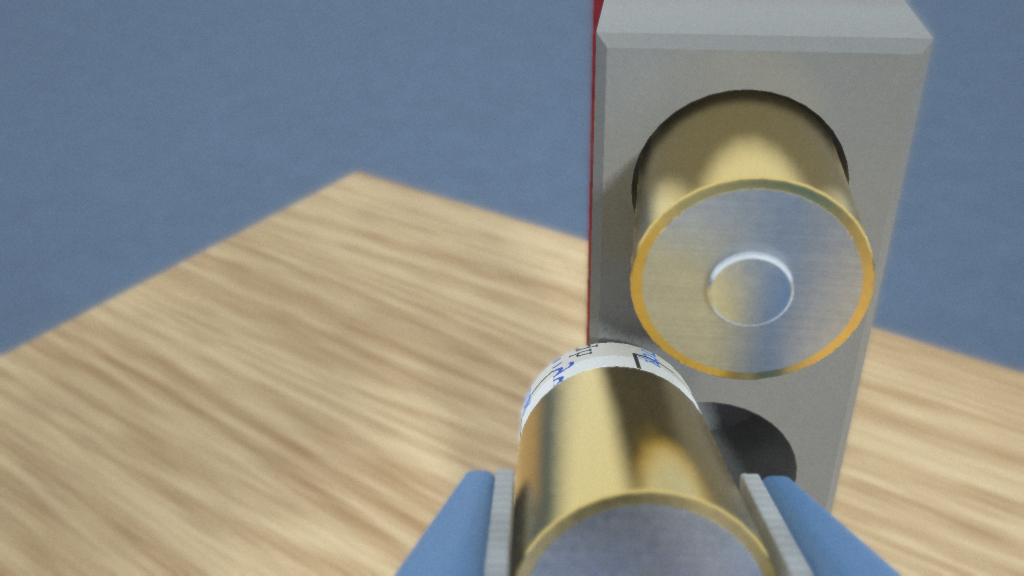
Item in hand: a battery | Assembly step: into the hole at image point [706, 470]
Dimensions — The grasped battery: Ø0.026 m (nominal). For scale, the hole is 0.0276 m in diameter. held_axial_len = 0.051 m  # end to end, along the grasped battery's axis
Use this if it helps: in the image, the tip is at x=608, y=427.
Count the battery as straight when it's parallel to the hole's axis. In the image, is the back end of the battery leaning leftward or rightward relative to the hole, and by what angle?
Rightward, 7.4°

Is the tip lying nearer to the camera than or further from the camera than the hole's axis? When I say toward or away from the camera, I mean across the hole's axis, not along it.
nearer

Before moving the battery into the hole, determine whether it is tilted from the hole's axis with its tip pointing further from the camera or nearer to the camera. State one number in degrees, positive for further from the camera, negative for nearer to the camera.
19.3

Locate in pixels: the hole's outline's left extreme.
x=618, y=465

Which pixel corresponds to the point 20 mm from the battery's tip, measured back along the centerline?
x=619, y=485

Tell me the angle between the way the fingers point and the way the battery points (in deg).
0.0

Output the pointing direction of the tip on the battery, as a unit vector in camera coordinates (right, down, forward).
[0.03, -0.22, 0.98]

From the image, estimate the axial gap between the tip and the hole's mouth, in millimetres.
7

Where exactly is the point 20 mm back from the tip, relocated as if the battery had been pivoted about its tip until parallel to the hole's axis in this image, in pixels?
x=598, y=529

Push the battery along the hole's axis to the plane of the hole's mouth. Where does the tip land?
x=611, y=395
